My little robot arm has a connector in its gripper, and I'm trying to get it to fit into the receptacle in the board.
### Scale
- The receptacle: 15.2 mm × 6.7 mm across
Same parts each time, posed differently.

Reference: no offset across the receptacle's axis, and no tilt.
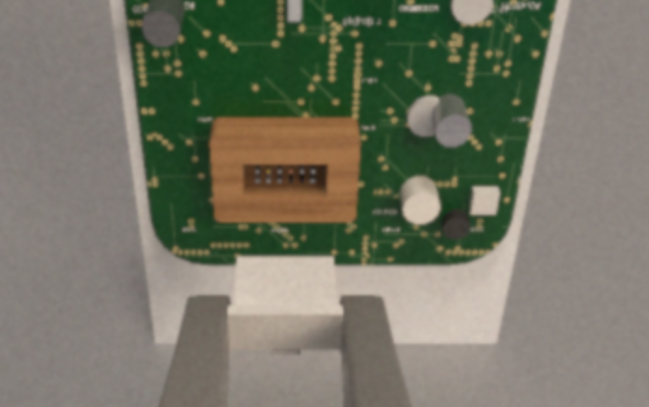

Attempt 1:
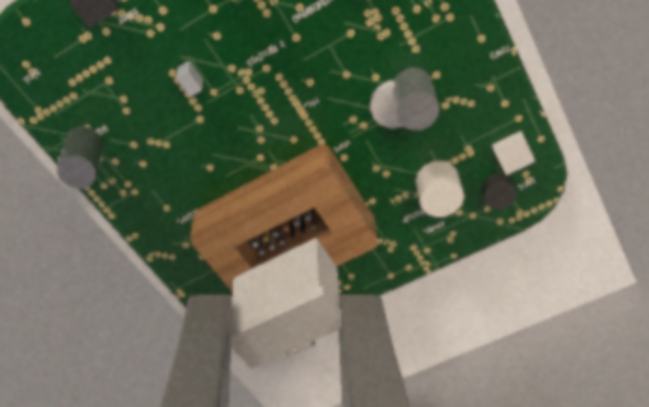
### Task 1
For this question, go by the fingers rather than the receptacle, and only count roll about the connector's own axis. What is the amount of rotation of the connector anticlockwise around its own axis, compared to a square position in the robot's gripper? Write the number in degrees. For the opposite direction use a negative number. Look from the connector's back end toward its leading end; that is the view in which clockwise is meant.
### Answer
31

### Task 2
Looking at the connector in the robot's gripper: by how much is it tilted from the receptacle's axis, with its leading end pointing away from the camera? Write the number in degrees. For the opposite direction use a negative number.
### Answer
0

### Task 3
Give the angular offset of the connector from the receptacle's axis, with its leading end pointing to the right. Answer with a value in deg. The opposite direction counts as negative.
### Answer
0
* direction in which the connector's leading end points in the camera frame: [-0.01, -0.68, 0.74]

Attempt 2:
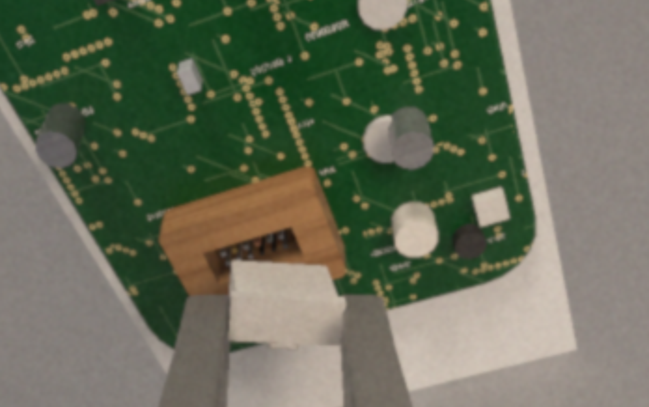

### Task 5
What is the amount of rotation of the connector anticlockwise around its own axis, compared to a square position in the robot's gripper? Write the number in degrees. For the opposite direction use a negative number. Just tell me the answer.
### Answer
-6

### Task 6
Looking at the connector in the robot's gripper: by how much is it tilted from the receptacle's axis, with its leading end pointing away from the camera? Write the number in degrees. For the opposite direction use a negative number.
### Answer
14

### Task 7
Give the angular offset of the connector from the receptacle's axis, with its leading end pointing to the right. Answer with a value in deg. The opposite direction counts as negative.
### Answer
-5
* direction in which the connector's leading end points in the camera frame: [-0.10, -0.46, 0.88]

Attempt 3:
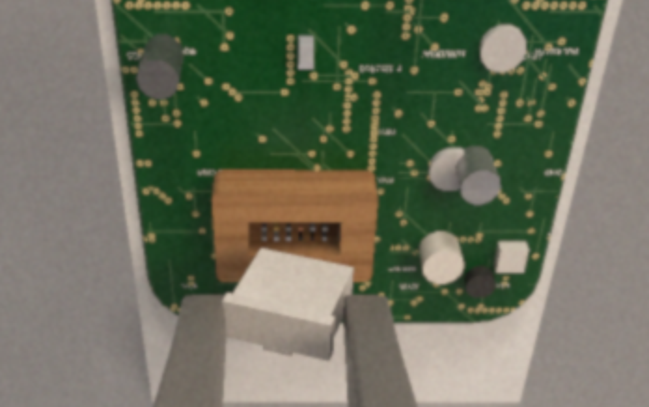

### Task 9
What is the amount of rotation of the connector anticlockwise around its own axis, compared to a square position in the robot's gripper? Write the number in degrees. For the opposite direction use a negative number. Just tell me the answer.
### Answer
0

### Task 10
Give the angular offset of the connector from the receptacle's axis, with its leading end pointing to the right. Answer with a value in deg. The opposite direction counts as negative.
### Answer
19
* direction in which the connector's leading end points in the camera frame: [0.33, -0.64, 0.70]

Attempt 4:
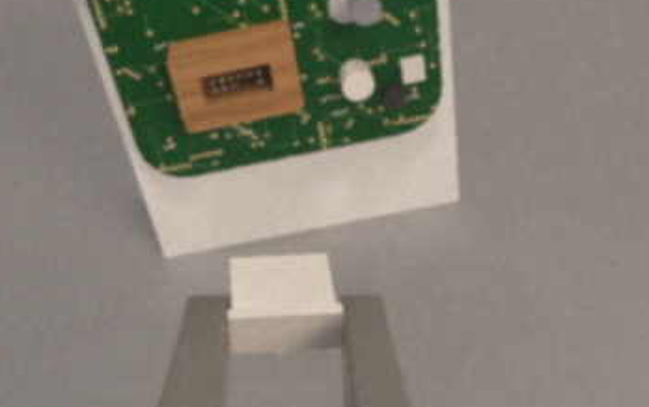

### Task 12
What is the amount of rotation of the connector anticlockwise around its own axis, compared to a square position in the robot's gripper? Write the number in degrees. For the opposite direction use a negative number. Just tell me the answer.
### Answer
0

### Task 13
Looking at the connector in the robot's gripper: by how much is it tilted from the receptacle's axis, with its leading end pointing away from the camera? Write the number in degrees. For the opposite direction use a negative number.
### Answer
0

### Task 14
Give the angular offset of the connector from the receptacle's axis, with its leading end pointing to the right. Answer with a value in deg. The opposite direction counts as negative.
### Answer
0
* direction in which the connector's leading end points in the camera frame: [-0.08, -0.69, 0.72]

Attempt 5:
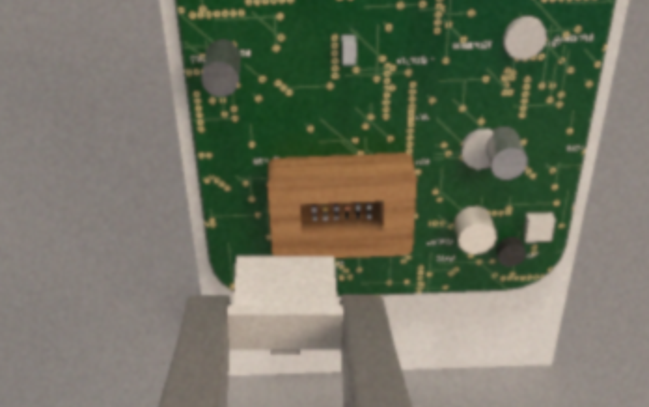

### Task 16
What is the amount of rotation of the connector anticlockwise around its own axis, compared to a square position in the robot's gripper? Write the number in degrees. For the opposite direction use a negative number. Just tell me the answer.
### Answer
0

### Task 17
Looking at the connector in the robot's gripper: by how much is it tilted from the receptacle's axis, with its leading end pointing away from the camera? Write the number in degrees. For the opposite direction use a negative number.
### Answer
0

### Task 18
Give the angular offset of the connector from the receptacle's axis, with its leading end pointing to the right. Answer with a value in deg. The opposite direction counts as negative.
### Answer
0
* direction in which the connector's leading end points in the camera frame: [0.00, -0.67, 0.74]

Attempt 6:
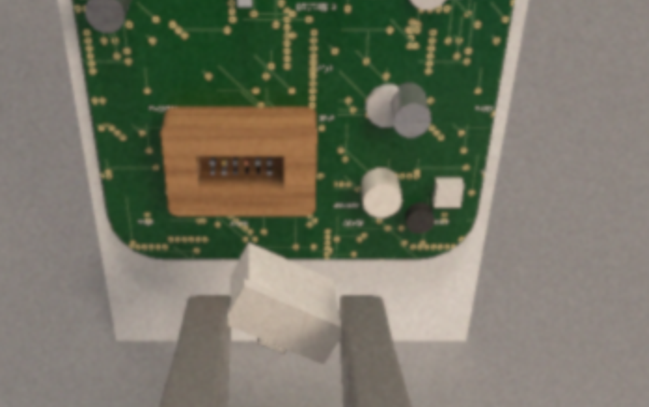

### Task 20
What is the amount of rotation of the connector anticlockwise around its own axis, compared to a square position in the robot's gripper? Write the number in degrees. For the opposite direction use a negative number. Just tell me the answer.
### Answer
-27

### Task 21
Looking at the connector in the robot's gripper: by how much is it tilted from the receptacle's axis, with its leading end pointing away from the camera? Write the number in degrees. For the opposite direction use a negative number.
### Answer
8

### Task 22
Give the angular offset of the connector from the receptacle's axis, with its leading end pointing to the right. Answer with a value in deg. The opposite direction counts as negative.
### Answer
-1
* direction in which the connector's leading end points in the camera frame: [-0.03, -0.55, 0.83]

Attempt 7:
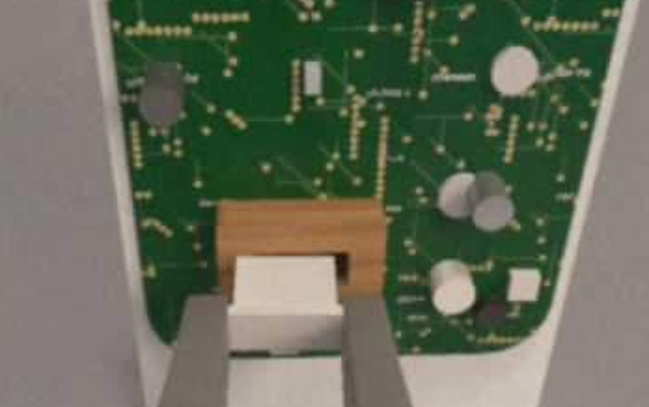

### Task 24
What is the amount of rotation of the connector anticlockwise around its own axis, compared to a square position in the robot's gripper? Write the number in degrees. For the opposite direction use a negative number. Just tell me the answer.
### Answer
0

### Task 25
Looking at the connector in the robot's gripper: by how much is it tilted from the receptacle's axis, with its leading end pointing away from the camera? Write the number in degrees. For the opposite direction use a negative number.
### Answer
-2

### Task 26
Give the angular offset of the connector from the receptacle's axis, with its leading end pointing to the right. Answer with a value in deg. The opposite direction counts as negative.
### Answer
2
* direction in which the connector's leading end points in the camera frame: [0.00, -0.67, 0.74]
